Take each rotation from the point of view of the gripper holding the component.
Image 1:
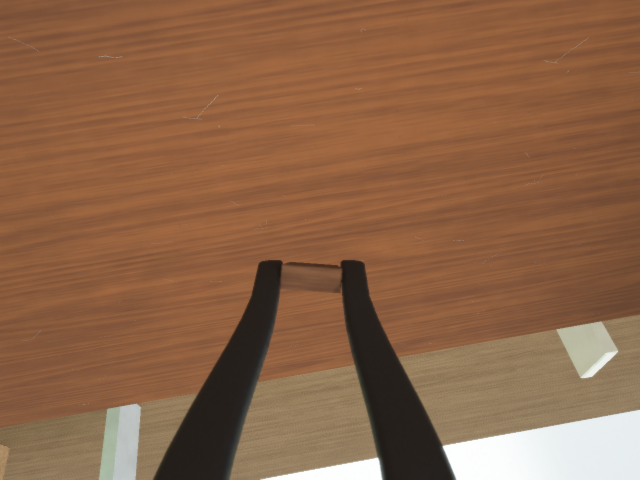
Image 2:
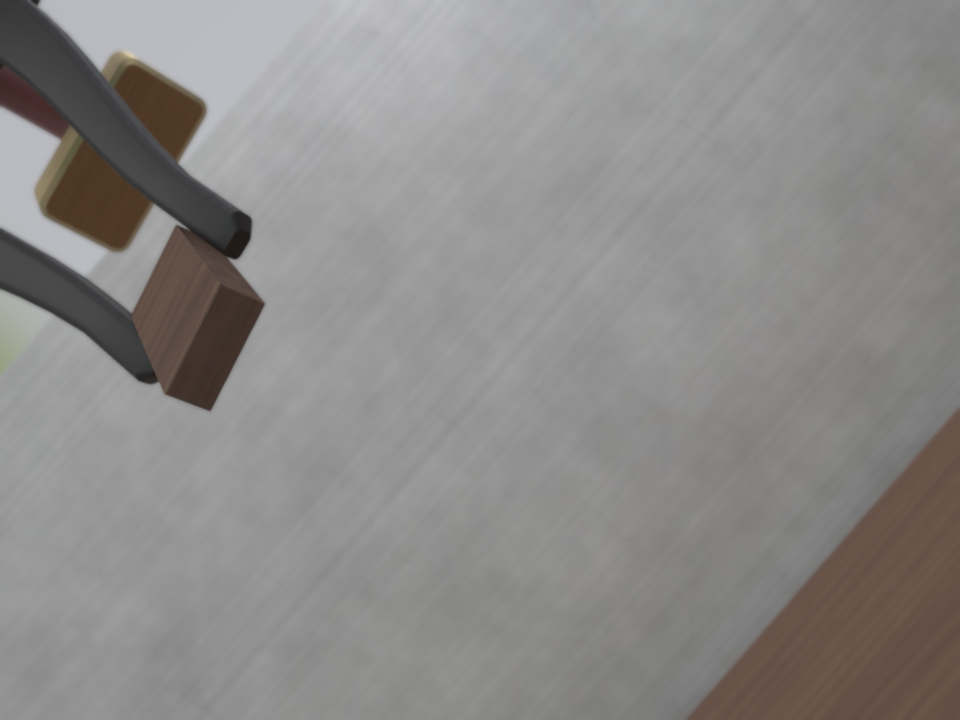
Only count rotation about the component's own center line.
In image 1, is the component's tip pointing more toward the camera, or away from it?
away
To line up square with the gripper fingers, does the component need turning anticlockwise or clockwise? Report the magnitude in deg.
4° anticlockwise
